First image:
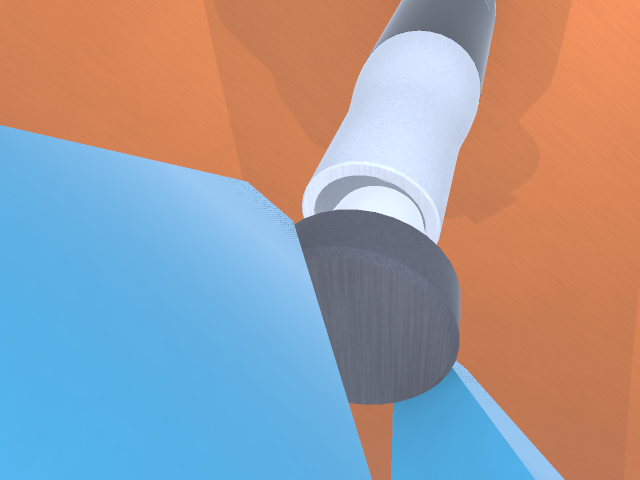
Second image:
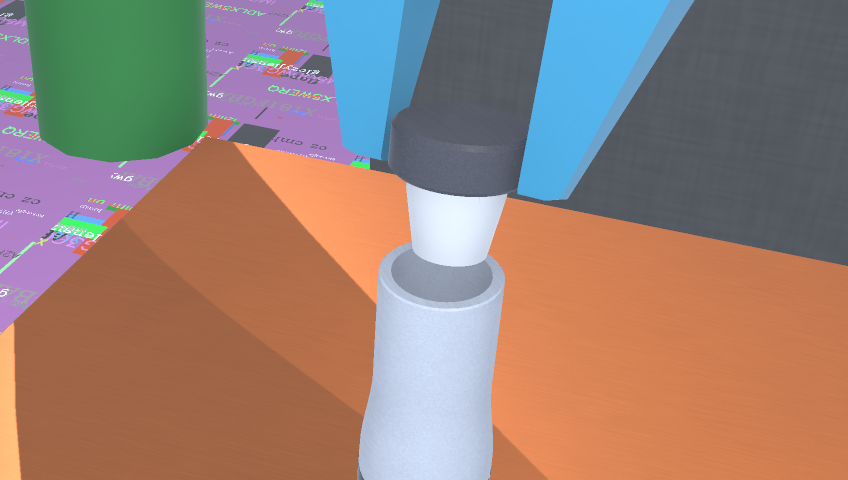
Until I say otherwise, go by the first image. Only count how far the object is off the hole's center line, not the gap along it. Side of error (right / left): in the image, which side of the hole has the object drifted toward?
Right
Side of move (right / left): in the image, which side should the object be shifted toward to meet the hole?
Left
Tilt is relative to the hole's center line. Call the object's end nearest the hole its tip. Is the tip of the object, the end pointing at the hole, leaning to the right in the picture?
No
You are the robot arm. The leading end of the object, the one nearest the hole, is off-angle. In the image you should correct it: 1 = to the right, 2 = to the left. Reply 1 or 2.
1
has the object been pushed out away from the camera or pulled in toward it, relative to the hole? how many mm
pulled in toward the camera, 3 mm
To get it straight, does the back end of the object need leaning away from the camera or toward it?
Away from the camera
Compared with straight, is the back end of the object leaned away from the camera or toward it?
Toward the camera
